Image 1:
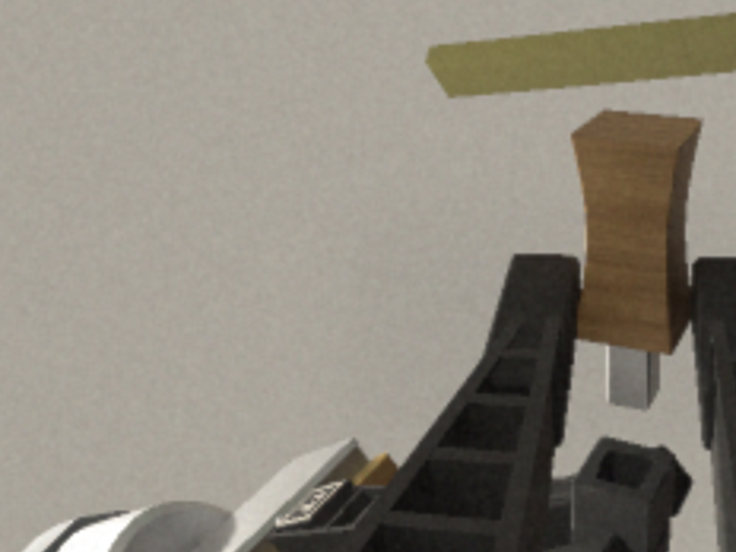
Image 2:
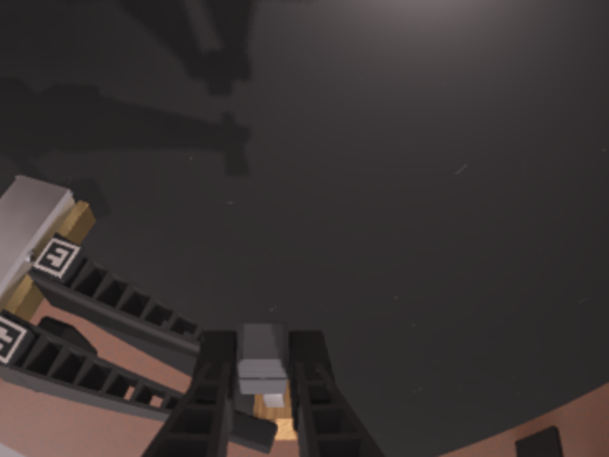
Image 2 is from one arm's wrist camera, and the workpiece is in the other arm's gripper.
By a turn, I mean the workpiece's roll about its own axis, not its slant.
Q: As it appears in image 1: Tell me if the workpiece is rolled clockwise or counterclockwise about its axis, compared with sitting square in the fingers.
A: Clockwise
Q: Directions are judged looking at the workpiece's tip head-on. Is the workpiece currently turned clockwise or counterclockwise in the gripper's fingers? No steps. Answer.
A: Counterclockwise
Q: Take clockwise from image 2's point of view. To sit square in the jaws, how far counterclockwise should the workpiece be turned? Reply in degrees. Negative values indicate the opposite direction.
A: -16.6
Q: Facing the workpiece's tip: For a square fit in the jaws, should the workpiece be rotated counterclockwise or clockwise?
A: Clockwise
